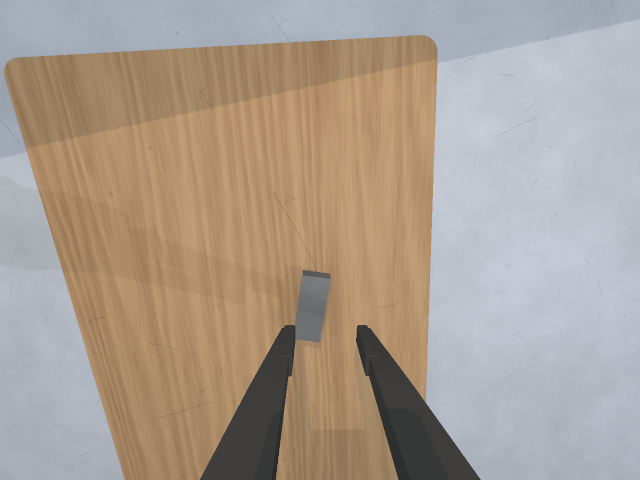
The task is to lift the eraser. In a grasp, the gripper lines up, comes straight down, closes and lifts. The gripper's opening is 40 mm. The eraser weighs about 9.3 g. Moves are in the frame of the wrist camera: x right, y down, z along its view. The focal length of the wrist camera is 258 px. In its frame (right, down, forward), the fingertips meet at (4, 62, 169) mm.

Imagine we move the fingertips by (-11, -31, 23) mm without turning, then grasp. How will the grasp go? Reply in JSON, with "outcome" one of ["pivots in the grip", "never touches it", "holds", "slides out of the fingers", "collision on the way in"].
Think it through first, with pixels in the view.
Open fingertips: (283, 281) and (337, 281)
Their height above the table: 3 mm
Way in: clear.
The fingers overlap it by 8 mm from their tips.
Width at the pads: 20 mm
Once gripped, the pads press on it head-on.
Weight: about 9.3 g
Center of mass: (311, 306), 19 mm horizontally from the middle of where it's gripped
The pads can hold that.
Answer: {"outcome": "holds"}

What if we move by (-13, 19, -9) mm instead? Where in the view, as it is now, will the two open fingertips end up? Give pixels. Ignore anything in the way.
(273, 369) and (337, 369)

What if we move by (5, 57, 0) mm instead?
(302, 421) and (363, 420)

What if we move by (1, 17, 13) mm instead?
(298, 351) and (355, 350)

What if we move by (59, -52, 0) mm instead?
(386, 254) and (446, 254)
